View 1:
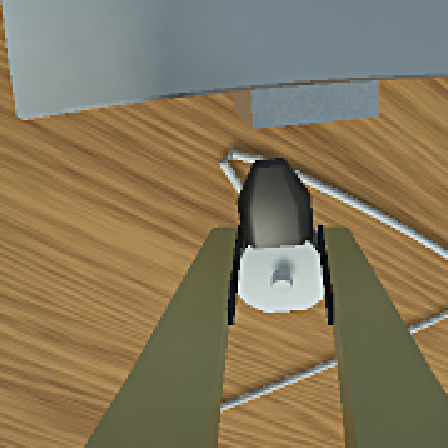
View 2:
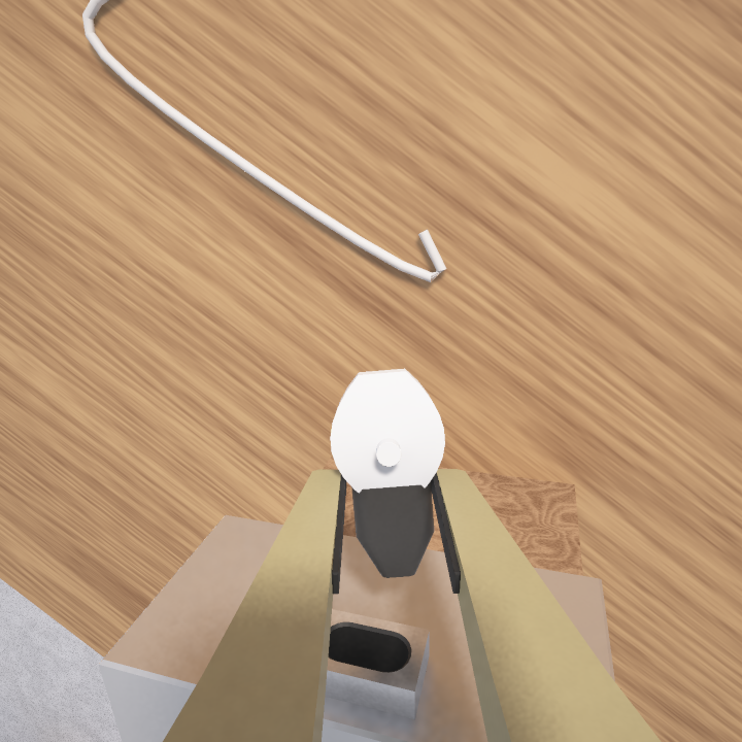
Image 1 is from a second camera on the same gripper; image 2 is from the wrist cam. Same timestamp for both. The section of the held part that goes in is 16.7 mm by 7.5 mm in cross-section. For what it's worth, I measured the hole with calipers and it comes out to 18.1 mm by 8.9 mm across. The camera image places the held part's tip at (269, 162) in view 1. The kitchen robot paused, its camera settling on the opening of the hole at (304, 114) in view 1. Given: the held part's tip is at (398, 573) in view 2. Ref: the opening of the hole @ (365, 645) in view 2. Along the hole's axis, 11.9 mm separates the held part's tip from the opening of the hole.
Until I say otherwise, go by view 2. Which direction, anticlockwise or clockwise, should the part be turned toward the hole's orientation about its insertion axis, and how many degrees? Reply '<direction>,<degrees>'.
clockwise,17
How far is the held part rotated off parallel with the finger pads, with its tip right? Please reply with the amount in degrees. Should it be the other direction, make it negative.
5
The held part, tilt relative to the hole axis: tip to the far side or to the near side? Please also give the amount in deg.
near side, 15°
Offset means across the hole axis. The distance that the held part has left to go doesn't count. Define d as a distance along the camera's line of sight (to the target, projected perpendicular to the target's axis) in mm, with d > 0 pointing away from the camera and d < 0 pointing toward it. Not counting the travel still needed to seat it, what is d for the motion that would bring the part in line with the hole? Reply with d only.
-8
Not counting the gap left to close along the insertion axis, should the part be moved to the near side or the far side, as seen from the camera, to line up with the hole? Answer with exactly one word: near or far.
near
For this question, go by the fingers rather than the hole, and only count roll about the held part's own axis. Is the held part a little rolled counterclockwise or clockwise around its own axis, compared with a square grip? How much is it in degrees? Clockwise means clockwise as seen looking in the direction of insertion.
clockwise, 1°
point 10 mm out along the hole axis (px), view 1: (305, 163)
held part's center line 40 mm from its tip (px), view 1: (285, 294)
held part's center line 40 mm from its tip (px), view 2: (383, 390)
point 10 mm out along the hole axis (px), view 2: (364, 609)
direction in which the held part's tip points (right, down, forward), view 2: [0.08, 0.99, 0.13]
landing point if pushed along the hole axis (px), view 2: (399, 615)
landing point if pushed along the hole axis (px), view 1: (266, 107)
